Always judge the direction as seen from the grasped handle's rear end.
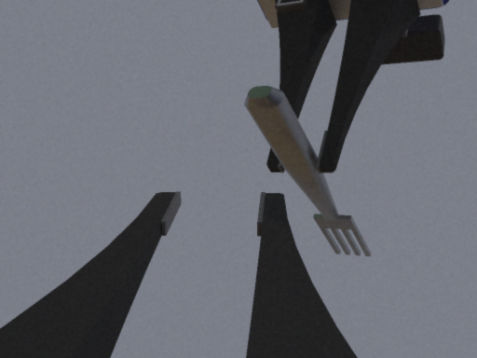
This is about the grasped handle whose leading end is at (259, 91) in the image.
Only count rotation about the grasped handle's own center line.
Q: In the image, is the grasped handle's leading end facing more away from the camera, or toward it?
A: Toward

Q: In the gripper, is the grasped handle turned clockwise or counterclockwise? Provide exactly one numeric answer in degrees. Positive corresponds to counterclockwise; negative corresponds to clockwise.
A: 0
